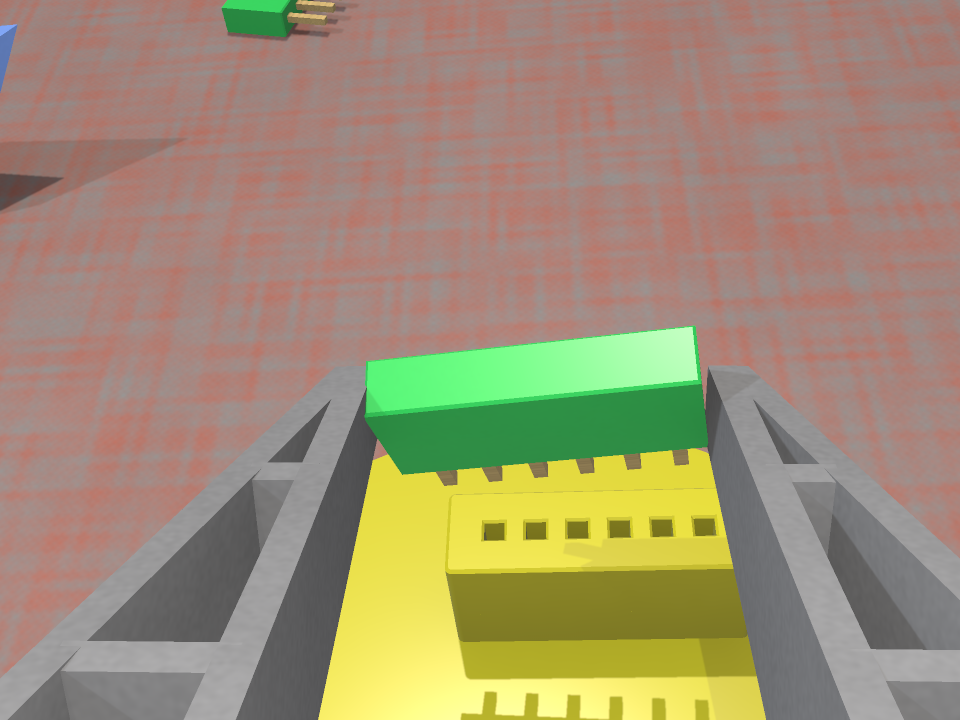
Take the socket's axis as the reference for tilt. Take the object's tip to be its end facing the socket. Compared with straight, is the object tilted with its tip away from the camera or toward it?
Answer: It's tilted with its tip away from the camera.
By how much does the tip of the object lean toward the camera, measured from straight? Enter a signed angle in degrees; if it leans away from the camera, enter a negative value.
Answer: -13°
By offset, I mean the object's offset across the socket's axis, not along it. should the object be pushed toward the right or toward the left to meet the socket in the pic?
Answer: toward the right
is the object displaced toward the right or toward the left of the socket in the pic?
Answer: toward the left
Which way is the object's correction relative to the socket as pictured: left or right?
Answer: Right
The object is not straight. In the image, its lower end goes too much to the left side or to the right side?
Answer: right
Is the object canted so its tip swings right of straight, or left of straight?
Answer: Right
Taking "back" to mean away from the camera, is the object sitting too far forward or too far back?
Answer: too far forward
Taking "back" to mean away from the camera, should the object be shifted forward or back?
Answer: back
